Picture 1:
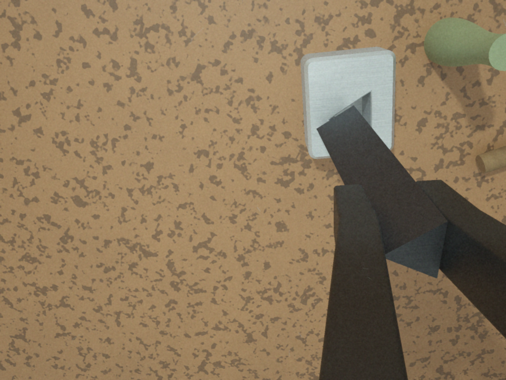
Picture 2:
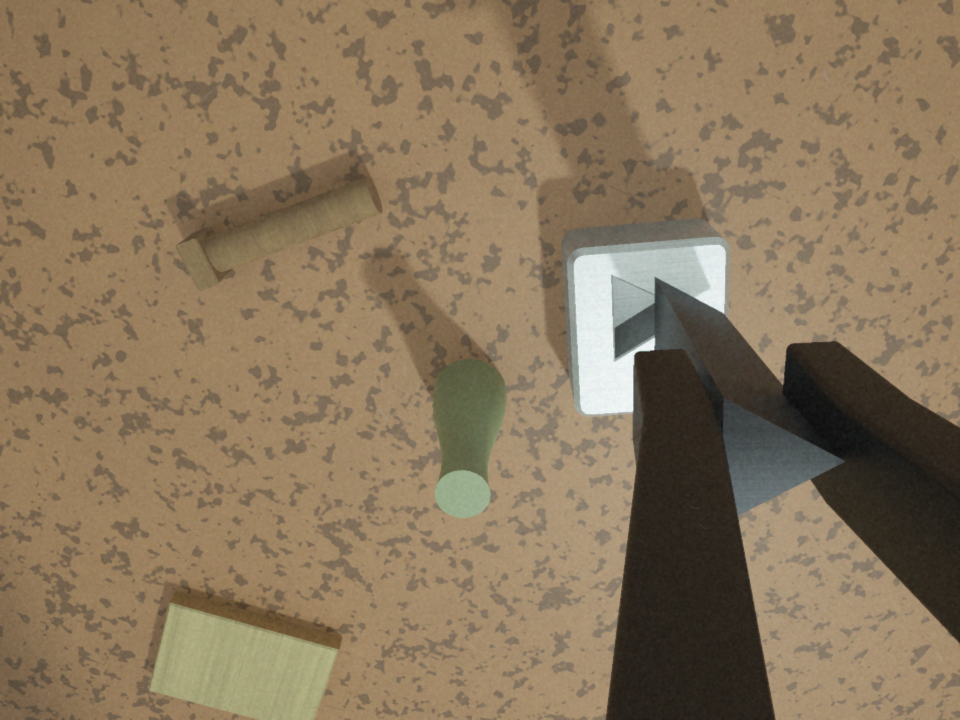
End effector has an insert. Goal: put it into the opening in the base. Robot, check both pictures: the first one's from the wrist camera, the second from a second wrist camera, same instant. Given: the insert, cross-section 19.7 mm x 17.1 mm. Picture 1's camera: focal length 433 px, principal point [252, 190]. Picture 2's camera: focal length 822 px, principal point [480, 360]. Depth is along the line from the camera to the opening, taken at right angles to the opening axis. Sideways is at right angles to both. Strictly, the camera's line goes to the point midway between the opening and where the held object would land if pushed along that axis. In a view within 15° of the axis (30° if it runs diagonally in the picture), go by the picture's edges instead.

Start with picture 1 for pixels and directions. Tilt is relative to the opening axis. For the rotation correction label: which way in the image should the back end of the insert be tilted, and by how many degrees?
Left, 5°
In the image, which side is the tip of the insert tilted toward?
Left
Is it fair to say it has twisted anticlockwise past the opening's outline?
No
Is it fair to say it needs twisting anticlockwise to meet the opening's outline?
Yes
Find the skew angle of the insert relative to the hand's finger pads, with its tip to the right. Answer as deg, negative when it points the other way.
-4
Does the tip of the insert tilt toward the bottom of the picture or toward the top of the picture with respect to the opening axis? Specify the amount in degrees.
7 degrees up
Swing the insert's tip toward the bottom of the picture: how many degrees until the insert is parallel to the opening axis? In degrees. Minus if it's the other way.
7
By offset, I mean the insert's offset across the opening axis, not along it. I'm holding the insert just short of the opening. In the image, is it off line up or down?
down
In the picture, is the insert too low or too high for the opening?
It's too low in the picture.
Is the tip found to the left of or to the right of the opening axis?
Left
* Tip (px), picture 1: [340, 126]
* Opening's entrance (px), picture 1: [356, 117]
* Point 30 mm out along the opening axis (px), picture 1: [371, 134]
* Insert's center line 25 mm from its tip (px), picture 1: [354, 148]
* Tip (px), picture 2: [677, 313]
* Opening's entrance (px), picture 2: [639, 317]
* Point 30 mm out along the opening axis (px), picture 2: [660, 362]
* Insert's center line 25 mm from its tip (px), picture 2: [691, 338]
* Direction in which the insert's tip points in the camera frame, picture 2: [0.10, -0.28, 0.96]
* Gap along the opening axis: 5.5 mm
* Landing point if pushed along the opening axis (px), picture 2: [672, 306]
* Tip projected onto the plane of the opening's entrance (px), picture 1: [338, 123]
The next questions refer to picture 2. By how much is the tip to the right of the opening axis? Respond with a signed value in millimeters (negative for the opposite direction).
8.7
